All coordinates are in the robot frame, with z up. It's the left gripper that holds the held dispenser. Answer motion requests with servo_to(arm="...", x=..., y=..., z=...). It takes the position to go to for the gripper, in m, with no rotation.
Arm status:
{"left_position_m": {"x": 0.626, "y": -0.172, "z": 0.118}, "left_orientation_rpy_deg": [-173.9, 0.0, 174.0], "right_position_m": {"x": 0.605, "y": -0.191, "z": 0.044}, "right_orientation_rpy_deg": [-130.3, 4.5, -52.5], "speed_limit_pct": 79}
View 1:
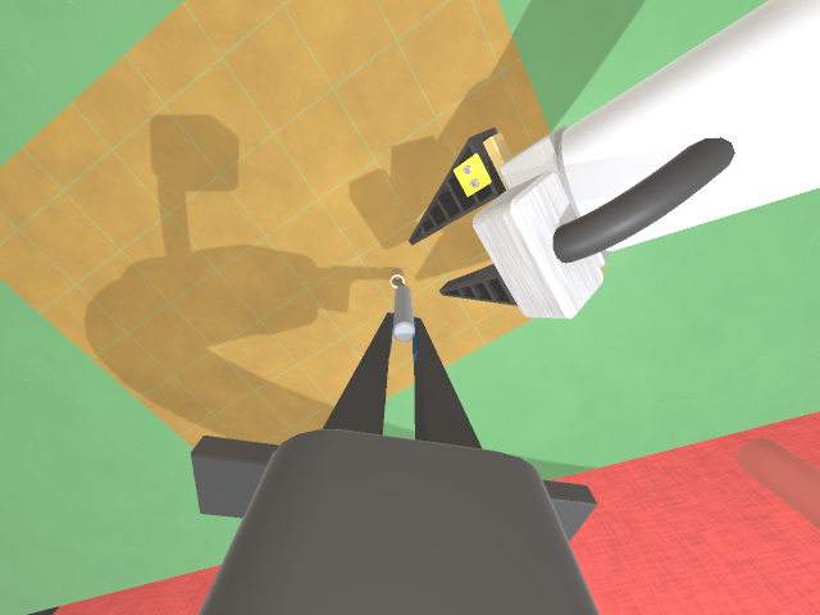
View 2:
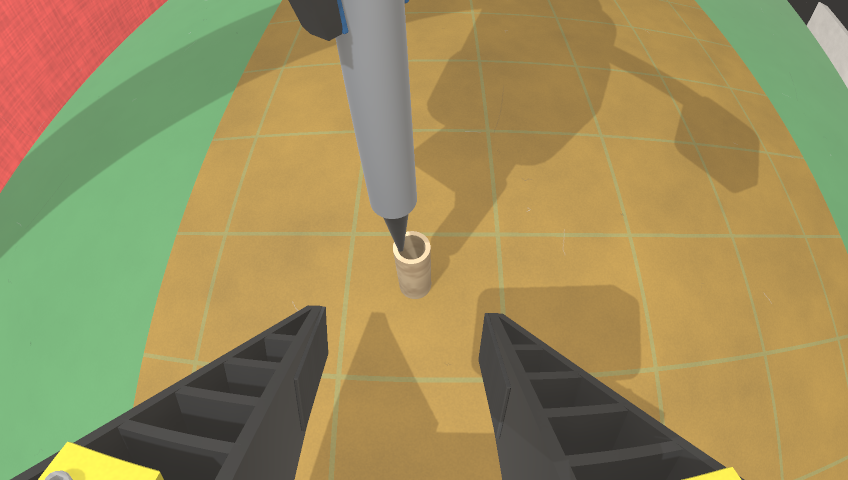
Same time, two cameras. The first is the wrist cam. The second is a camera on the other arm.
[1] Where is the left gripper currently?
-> {"x": 0.626, "y": -0.172, "z": 0.118}

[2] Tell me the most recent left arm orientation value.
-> [-173.9, 0.0, 174.0]

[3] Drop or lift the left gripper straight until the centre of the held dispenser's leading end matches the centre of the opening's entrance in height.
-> servo_to(arm="left", x=0.626, y=-0.172, z=0.113)
